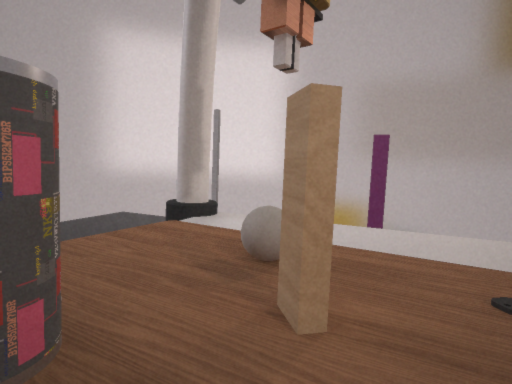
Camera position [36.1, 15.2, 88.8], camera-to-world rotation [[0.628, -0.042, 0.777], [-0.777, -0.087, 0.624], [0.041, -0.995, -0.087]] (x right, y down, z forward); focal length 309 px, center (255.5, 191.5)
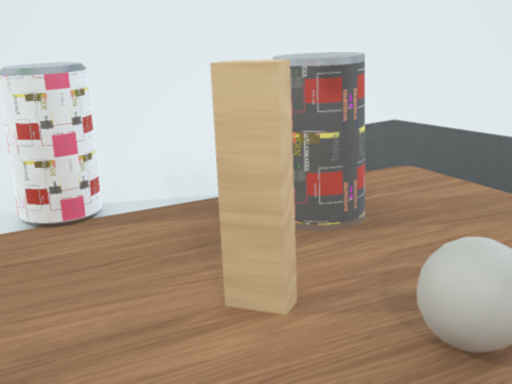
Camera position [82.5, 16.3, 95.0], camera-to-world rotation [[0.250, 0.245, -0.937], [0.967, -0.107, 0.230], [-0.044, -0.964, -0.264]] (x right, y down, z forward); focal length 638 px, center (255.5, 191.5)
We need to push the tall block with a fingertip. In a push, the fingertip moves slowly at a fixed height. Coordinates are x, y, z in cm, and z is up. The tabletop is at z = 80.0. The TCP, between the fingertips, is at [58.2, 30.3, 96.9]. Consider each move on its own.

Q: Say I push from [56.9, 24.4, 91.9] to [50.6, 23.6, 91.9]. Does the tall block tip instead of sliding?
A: Yes.

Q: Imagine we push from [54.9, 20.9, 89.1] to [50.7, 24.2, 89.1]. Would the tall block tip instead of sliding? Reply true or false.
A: true
